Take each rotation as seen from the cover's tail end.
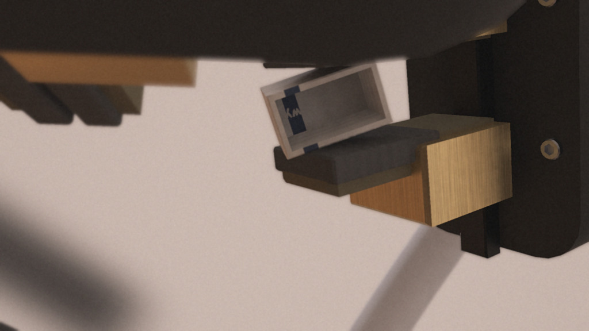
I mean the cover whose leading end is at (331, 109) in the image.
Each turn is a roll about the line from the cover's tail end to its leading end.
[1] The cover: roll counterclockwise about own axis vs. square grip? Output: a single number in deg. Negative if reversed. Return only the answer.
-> -12
